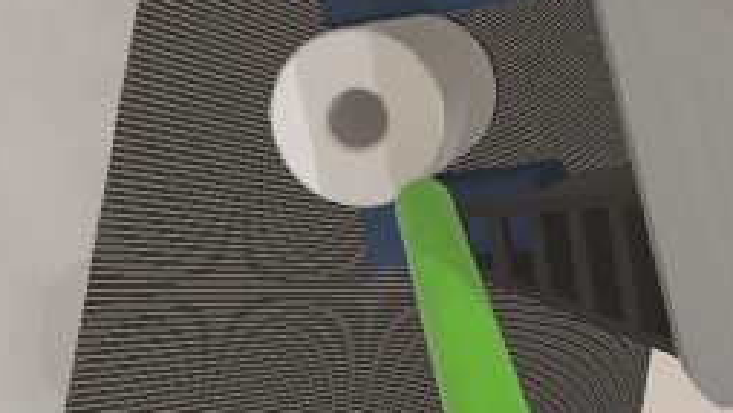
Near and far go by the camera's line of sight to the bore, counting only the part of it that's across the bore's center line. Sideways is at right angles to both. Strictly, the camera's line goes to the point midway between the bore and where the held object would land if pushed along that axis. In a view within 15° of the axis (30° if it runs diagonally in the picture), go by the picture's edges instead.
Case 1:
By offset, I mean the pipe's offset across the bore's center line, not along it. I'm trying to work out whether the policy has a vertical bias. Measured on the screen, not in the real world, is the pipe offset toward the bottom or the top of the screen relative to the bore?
Bottom
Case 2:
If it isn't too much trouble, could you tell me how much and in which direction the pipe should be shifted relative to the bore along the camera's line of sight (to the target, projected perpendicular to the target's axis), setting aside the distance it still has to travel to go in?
2.0 mm away from the camera
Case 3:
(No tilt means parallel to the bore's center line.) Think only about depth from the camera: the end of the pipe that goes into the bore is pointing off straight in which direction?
Away from the camera
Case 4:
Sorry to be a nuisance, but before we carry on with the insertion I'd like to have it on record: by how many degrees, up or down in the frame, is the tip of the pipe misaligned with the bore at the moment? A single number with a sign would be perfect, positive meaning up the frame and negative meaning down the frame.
+18°
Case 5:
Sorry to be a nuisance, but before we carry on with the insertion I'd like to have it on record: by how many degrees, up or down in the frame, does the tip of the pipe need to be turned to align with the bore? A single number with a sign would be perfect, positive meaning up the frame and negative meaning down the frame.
-18°
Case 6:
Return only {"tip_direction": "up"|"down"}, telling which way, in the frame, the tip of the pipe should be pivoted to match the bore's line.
{"tip_direction": "down"}
